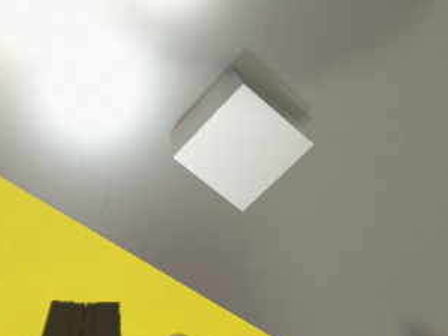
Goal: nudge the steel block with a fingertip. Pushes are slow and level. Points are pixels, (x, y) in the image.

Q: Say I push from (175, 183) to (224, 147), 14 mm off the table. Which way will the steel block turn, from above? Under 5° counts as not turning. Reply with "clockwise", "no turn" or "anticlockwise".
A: no turn
